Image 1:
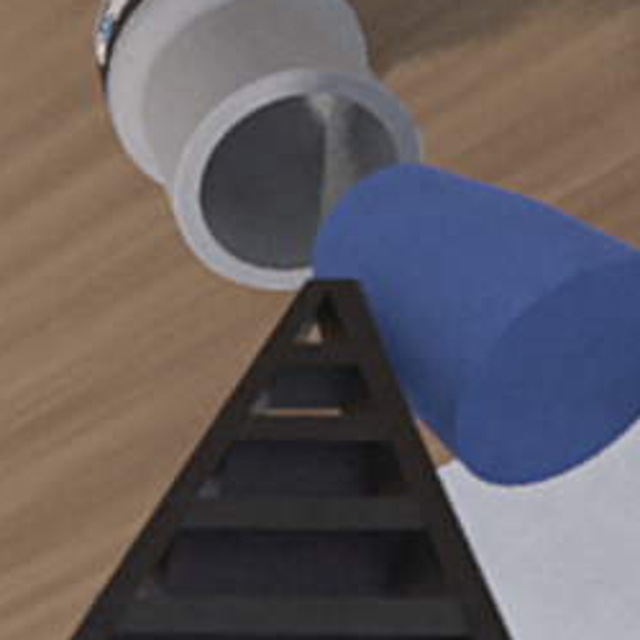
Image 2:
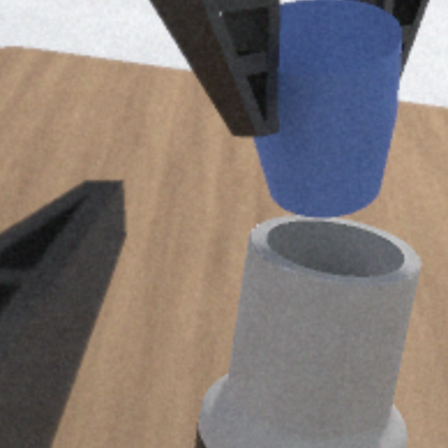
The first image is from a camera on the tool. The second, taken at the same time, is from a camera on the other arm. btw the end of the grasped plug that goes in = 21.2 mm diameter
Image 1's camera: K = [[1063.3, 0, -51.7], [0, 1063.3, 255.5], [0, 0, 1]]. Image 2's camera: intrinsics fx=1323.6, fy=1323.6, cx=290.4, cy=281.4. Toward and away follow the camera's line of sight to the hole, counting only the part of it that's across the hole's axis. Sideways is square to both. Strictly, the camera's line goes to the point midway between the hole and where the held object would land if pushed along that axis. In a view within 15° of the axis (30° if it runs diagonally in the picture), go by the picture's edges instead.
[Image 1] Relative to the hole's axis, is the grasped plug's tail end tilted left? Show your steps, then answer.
Leading end at (383, 237)
20 mm back along its center line: (532, 347)
If it were straight, that would be at (464, 351)
The difference has a component of 61.3 px right
At about 12.76 px/mm, that's 61.3 / 12.76 = 4.8 mm
Its tail end leans asin(4.8 / 20) = 14° that way, so its leading end points left
Final answer: No
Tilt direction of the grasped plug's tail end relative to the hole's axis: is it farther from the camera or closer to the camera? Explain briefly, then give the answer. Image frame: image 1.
Leading end at (383, 237)
20 mm back along its center line: (532, 347)
If it were straight, that would be at (464, 351)
The difference has a component of 36.9 px farther from the camera
At about 9.27 px/mm, that's 36.9 / 9.27 = 4.0 mm
Its tail end leans asin(4.0 / 20) = 12° that way, so its leading end points closer to the camera
Final answer: Farther
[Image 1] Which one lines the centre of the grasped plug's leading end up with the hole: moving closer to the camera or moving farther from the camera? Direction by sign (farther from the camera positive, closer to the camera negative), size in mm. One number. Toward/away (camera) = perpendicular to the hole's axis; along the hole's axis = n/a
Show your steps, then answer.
Image 1: leading end at (383, 237), hole at (298, 186)
Image 2: leading end at (324, 185), hole at (335, 247)
Let g be the gap along the axis, d the offset away from image 1's camera, and s the offset to the right in image 1
s ≈ 4.3 mm
In image 1 it looks 8.7 mm out along the axis: 0.51 g + 0.86 d - 0.03 s = 8.7
In image 2 it looks 8.6 mm out along the axis: 0.93 g - 0.04 d - 0.36 s = 8.6
Solving: g = 11.1 mm, d = 3.7 mm
Final answer: -3.7
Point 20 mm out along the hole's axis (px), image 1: (355, 279)
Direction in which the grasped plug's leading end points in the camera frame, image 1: [-0.29, -0.48, 0.83]
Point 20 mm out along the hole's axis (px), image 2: (357, 123)
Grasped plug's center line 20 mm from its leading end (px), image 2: (320, 64)
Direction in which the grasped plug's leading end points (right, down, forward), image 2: [0.05, 0.79, 0.61]
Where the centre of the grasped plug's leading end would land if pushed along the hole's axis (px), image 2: (312, 254)
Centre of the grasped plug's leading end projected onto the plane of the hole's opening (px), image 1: (349, 189)
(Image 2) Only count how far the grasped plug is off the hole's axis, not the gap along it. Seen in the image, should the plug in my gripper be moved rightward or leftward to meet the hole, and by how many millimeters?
Rightward, 3.2 mm
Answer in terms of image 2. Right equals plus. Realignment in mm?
3.2 mm
